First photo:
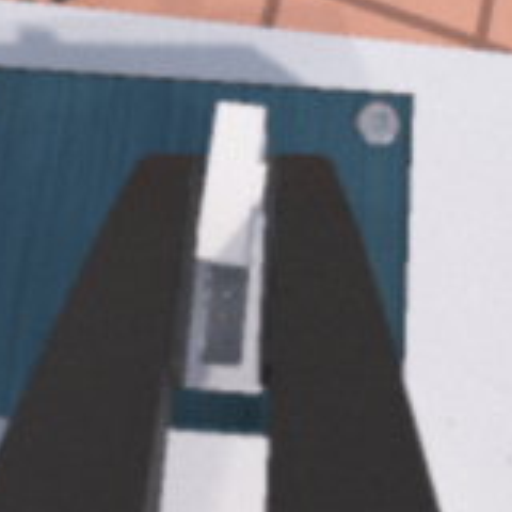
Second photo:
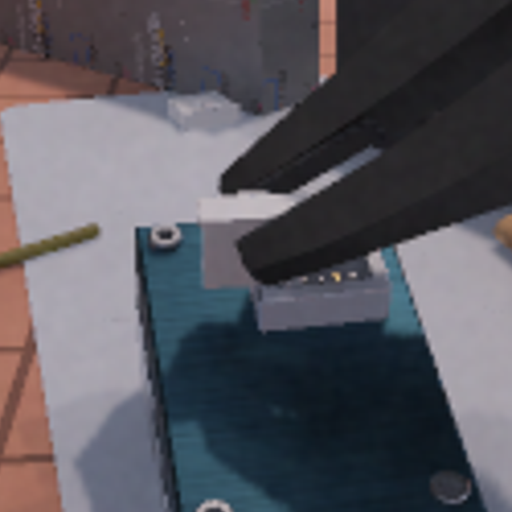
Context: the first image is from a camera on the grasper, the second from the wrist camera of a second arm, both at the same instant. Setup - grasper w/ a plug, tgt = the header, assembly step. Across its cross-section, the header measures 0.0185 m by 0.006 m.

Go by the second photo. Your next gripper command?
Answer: Roll the plug 3° counterclockwise, as seen from its tail end. Shift the plug 12.6 mm right and 2.3 mm away from the camera. Then guide it straight in.
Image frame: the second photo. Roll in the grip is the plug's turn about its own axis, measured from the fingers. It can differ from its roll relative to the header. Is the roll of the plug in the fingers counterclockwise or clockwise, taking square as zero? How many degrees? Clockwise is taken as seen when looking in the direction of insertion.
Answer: clockwise, 7°
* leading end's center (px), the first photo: (238, 199)
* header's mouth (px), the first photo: (226, 293)
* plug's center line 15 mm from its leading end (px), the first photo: (231, 182)
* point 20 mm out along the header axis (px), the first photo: (213, 283)
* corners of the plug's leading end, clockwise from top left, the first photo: (229, 134), (266, 138), (249, 267), (209, 262)
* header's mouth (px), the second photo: (321, 272)
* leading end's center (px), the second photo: (252, 276)
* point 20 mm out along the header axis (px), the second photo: (328, 189)
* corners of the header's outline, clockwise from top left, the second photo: (268, 265), (366, 256), (374, 278), (274, 288)
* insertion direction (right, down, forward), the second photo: [-0.05, 0.74, 0.67]
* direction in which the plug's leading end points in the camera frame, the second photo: [-0.05, 0.74, 0.67]
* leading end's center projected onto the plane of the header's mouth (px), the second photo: (252, 276)
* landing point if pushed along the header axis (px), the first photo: (239, 199)
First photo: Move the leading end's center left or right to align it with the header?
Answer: left
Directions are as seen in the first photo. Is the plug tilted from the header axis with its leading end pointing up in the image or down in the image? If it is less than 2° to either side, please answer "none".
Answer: none
